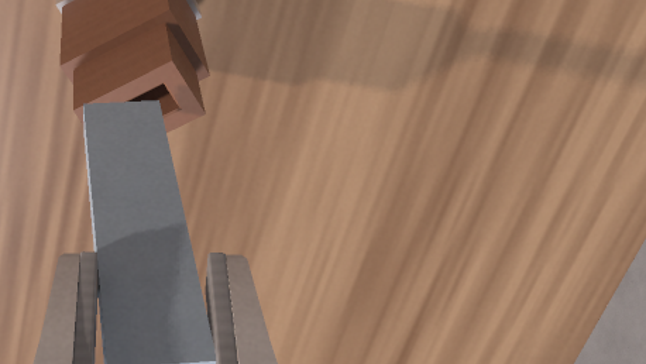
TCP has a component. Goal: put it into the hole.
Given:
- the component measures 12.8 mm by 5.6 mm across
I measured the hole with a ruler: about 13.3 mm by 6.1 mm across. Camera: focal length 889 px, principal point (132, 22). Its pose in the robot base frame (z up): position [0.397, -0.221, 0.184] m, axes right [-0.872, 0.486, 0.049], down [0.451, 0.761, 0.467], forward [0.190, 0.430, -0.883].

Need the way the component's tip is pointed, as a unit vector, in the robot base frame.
[0.03, -0.04, -1.00]
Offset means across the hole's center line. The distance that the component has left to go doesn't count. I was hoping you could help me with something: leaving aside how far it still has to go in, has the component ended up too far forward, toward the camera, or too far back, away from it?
forward
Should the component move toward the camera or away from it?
away
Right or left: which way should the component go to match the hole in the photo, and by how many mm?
Right, 3.3 mm
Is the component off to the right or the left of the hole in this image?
The left
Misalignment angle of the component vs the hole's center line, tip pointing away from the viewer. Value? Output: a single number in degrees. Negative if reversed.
-1.5
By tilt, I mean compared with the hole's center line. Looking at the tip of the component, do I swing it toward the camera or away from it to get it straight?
Away
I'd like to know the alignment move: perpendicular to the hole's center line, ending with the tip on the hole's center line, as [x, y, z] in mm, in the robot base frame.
[-0.2, 7.4, 0.0]
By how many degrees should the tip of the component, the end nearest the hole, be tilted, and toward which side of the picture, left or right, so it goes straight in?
2.8° to the right
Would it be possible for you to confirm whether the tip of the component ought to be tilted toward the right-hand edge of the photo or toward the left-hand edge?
It ought to be tilted toward the right-hand edge.
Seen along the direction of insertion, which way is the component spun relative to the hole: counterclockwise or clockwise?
It's spun clockwise.
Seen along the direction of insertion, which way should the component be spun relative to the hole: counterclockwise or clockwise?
It should be spun counterclockwise.
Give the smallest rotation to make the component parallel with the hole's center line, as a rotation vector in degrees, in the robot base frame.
[3, 2, 0]
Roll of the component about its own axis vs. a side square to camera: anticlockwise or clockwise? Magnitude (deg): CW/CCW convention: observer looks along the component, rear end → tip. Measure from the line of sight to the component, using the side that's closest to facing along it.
Clockwise, 7.7 deg
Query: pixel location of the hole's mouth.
(139, 112)
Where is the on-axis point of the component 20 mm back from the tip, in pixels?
(133, 192)
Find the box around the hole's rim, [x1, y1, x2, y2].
[100, 84, 179, 139]
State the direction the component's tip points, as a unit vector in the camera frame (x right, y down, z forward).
[-0.10, -0.49, 0.87]
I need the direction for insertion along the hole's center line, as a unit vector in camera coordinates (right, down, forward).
[-0.05, -0.47, 0.88]
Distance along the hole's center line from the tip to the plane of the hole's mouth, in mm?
10.4 mm
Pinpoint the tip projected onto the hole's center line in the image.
(143, 145)
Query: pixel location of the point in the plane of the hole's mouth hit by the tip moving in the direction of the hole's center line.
(119, 83)
